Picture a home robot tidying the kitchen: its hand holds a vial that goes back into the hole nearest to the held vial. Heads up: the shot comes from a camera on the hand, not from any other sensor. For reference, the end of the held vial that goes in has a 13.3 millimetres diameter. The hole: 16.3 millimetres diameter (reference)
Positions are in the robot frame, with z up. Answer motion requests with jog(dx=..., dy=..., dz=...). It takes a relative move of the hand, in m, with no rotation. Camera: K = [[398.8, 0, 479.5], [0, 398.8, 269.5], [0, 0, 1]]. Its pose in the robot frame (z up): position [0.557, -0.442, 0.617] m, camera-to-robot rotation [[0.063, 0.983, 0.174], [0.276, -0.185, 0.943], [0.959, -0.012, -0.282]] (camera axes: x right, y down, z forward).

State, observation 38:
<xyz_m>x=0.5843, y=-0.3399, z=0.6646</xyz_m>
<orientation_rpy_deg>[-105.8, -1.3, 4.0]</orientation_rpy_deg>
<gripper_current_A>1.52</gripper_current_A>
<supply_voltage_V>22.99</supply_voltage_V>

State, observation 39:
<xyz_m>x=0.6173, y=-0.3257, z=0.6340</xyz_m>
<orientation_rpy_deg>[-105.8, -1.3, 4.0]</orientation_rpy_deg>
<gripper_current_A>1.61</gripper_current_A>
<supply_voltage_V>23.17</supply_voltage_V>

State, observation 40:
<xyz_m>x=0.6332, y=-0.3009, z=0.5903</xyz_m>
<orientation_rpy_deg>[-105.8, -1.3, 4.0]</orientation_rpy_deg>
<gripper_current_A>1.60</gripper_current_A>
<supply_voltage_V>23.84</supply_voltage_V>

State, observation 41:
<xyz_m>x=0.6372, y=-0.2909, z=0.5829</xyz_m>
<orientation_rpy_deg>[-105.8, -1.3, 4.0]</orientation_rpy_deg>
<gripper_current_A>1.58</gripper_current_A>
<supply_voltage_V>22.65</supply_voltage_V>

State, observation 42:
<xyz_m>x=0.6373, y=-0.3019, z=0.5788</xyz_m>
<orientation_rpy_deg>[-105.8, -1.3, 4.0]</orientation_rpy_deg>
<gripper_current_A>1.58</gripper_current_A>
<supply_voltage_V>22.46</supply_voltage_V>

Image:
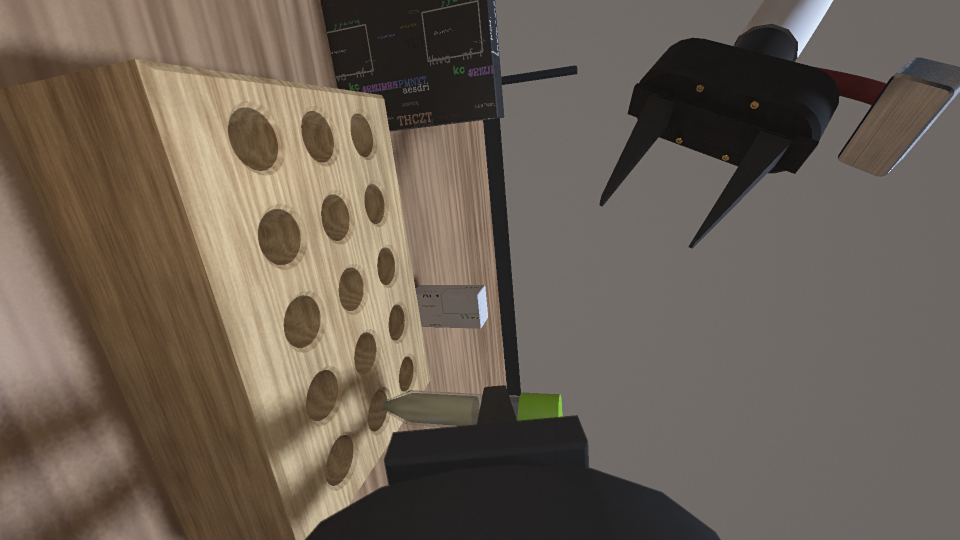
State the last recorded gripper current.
1.58 A
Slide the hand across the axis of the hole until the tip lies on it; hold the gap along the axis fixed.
jog(dx=0.0012, dy=-0.0021, dz=0.0000)
